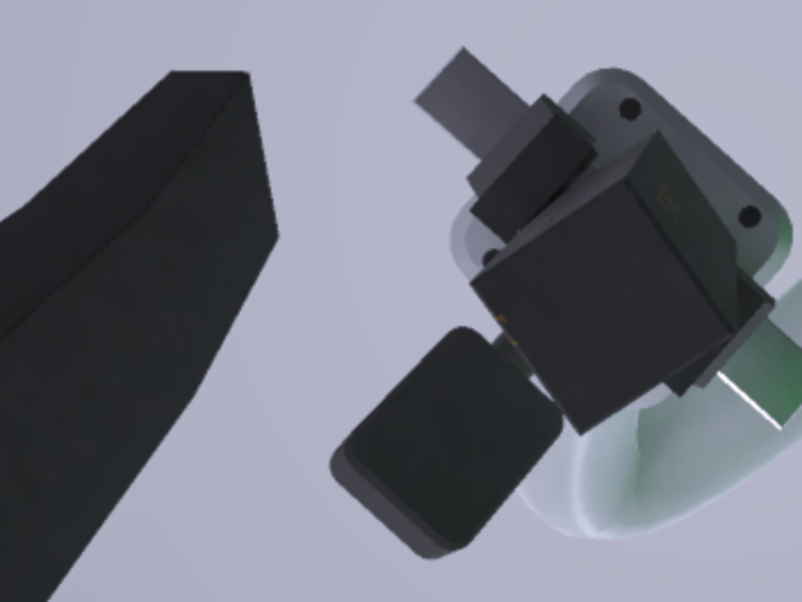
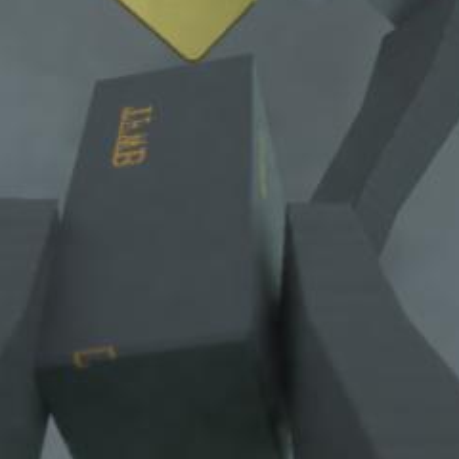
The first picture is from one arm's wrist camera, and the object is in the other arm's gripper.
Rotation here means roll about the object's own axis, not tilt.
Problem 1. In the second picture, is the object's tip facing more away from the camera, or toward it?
away

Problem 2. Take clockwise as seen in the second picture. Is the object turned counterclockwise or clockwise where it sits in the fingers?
counterclockwise
